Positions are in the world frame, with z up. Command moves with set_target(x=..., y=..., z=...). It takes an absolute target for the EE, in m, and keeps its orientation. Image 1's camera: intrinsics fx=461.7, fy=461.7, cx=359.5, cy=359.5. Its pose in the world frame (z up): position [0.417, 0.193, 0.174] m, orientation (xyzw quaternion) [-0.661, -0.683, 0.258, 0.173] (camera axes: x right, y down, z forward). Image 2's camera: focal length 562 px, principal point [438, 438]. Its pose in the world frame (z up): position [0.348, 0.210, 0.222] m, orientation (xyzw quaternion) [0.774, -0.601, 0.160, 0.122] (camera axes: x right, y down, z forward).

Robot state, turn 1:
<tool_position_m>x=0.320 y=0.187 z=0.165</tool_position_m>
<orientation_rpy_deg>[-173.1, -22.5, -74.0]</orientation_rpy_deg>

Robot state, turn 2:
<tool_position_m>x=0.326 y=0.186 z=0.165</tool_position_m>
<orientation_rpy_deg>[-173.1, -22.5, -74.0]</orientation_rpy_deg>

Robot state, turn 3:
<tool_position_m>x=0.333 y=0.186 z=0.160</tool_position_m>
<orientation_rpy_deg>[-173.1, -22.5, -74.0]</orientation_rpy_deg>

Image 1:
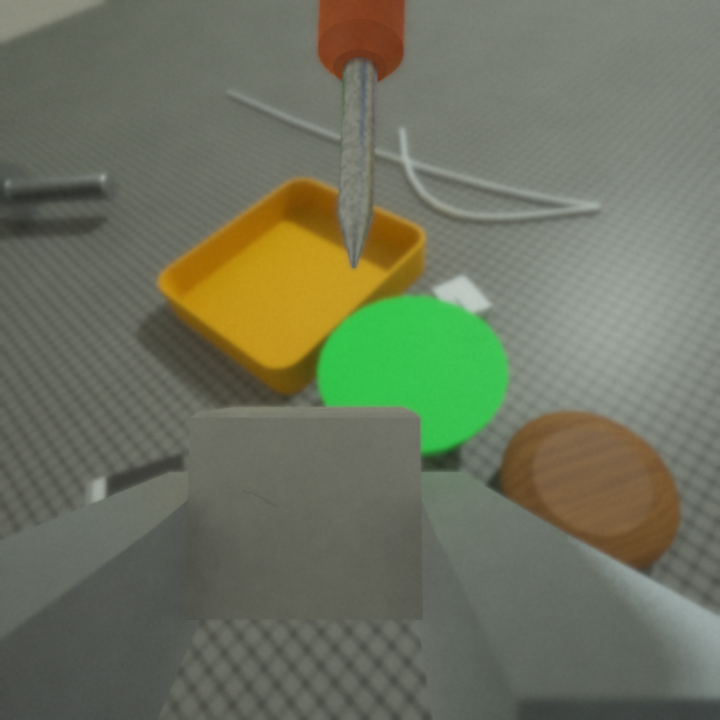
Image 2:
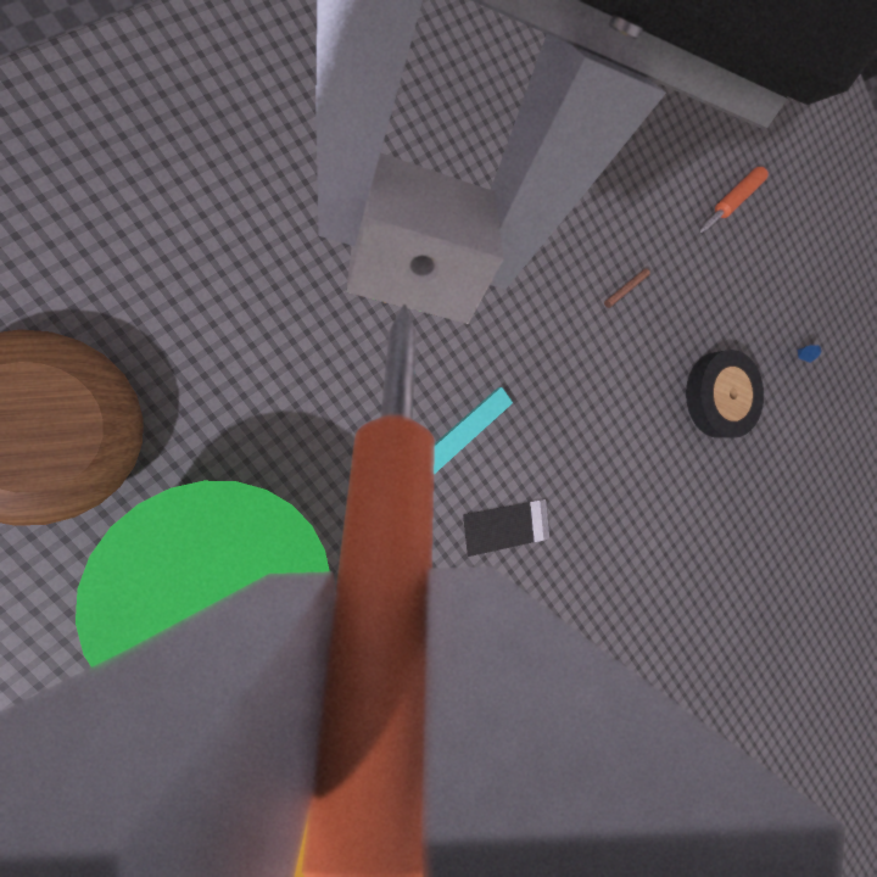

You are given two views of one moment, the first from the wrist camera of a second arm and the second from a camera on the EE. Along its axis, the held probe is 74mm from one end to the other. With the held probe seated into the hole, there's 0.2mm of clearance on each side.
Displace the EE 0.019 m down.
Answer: set_target(x=0.333, y=0.186, z=0.141)
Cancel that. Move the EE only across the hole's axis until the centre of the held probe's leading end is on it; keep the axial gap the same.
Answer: set_target(x=0.331, y=0.181, z=0.157)
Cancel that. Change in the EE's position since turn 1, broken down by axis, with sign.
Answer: x=0.013 y=-0.001 z=-0.005
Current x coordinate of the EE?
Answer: 0.333 m
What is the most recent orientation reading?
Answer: [-173.1, -22.5, -74.0]
